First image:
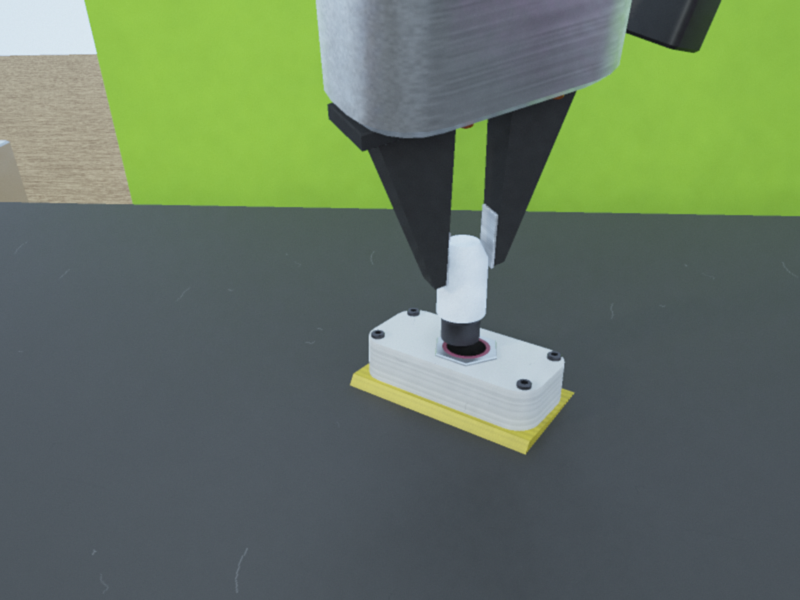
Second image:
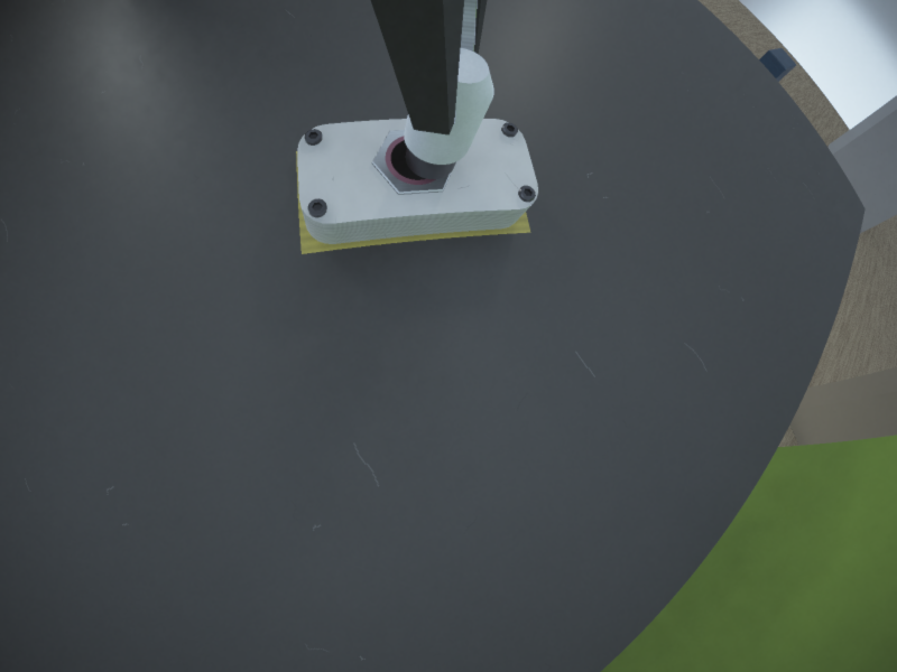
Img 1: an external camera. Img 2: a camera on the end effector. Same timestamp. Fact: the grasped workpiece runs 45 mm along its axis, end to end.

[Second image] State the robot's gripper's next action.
Shift the grasped workpiece 5 mm left. Then push it straight in.
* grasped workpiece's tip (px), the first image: [459, 341]
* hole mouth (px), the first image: [466, 346]
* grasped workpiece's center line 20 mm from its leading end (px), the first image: [461, 298]
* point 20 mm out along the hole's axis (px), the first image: [468, 302]
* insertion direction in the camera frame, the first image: [-0.01, 0.91, 0.42]
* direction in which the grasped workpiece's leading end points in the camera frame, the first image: [0.01, 0.90, 0.44]
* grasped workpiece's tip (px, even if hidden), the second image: [429, 162]
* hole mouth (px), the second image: [415, 158]
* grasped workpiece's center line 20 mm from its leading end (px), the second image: [441, 125]
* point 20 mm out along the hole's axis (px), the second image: [426, 122]
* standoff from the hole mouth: 0 mm
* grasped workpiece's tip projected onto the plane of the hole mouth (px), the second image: [429, 162]
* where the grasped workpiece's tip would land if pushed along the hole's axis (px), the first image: [459, 342]
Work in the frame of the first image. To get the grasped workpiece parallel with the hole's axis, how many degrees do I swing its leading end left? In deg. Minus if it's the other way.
+1
